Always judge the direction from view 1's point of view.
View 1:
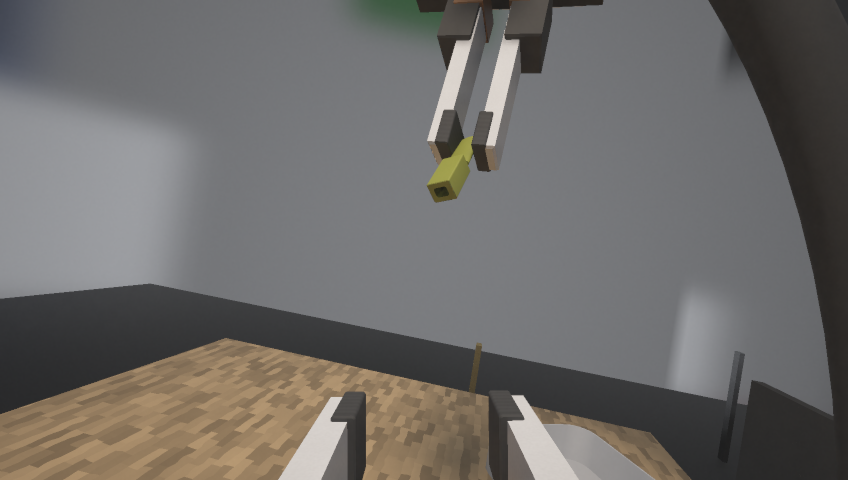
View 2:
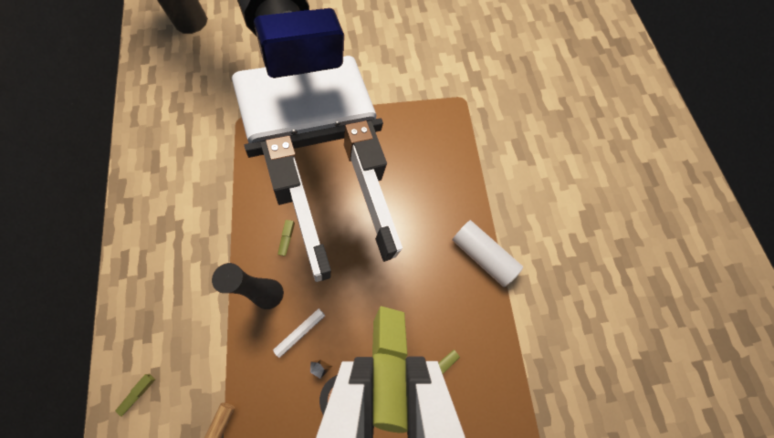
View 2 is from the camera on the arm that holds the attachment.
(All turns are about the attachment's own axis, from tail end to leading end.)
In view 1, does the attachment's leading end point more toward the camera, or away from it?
toward
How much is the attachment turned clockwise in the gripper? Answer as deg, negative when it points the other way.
-20.0
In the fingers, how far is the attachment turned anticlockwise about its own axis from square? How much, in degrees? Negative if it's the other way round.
20.0
